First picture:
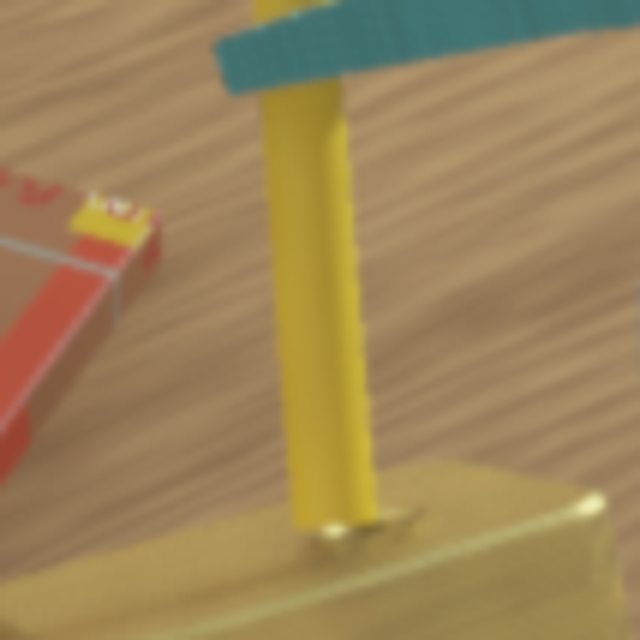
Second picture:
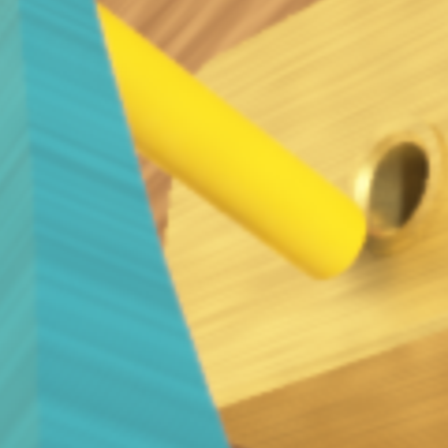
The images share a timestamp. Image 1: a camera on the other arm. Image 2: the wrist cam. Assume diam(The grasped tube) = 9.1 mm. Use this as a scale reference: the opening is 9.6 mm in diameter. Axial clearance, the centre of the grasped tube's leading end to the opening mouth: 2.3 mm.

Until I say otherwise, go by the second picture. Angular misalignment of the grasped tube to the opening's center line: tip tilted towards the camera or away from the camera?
Away

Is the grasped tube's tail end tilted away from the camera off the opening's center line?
No

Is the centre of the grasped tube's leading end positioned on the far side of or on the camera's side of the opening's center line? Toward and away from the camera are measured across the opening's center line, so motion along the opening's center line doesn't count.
Far side

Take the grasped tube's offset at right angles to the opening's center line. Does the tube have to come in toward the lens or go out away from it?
in

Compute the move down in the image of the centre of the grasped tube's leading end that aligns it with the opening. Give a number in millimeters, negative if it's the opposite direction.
-8

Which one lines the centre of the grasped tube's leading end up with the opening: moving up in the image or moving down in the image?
Up
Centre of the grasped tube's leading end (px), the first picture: [335, 523]
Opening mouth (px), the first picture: [373, 522]
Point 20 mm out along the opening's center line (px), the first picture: [337, 349]
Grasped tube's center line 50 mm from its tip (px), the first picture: [299, 67]
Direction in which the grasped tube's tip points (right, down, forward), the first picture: [0.08, 0.99, -0.11]
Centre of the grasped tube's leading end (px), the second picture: [331, 238]
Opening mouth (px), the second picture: [391, 182]
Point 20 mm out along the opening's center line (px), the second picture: [246, 111]
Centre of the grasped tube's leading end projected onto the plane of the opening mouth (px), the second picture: [347, 246]
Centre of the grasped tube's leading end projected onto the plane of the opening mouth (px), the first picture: [339, 543]

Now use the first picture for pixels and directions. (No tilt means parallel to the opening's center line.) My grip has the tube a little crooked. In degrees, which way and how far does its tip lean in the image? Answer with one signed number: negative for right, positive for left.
7.1°

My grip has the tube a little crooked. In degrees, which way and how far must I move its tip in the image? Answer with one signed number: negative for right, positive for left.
-7.1°
